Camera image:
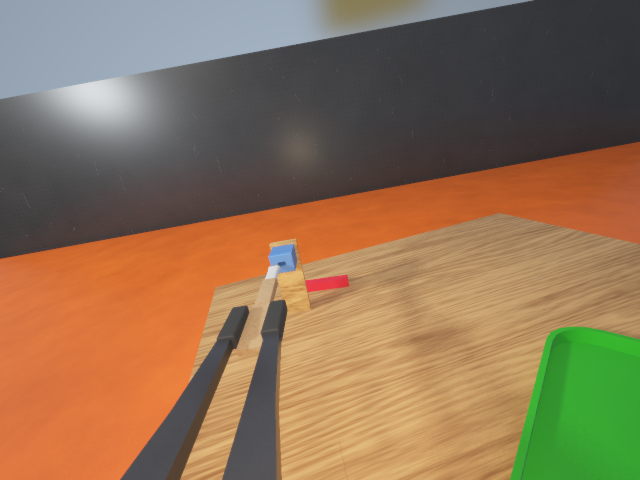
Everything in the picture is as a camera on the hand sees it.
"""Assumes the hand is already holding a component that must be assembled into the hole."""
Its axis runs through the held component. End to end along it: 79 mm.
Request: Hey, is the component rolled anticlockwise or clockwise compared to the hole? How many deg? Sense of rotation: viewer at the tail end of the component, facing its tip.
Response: Unclear from this view: somewhere between 22° clockwise and 16° anticlockwise. I'd look again from closer, or from another side.
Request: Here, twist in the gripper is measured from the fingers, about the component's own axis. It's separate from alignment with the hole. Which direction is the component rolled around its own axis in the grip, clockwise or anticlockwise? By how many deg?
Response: Hard to tell from this view: somewhere between 32° clockwise and 6° anticlockwise. I'd look again from closer, or from another side.
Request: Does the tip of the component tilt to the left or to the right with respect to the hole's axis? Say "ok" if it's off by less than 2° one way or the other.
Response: ok
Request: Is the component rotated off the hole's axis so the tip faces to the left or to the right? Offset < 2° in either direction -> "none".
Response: none
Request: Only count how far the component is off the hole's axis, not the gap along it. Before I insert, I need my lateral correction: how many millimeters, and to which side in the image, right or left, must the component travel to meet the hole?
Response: 4 mm, right
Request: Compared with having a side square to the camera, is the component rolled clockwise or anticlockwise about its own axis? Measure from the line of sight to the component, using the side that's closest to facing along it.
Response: anticlockwise
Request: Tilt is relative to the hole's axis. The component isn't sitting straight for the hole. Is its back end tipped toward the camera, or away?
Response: Away
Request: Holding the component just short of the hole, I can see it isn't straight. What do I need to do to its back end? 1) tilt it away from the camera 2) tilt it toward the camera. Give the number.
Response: 2
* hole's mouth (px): [282, 264]
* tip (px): [275, 263]
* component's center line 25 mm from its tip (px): [270, 283]
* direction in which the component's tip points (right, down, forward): [-0.02, -0.38, 0.92]
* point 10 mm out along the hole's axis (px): [280, 270]
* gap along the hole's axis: 0.000 m
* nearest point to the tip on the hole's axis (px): [282, 264]
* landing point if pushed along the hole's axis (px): [275, 263]
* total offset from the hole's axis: 0.004 m
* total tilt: 3°
